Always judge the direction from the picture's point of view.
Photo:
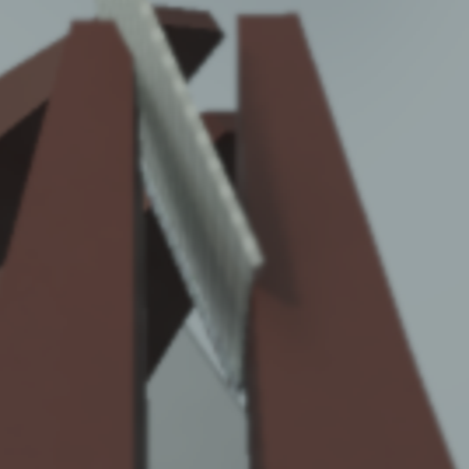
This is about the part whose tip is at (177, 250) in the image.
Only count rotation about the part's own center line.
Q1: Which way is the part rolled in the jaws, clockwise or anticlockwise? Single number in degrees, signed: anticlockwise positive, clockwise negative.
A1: 22

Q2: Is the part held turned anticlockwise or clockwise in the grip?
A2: anticlockwise
